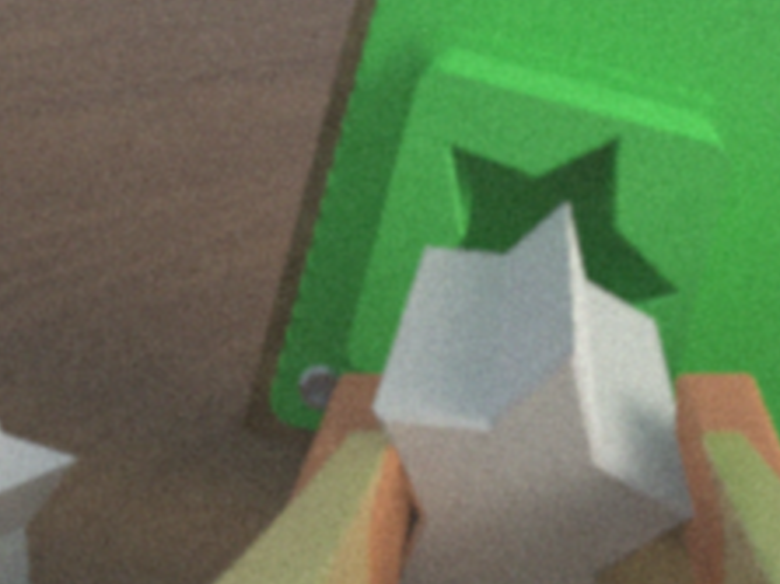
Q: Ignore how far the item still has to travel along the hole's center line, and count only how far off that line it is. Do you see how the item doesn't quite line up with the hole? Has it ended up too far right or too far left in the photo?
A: It's ended up too far left.
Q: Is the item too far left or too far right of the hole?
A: left
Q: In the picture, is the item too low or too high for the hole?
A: It's too low in the picture.
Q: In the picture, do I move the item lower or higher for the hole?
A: Move it higher in the picture.
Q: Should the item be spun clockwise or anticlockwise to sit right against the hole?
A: clockwise
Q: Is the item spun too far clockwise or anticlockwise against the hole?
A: anticlockwise
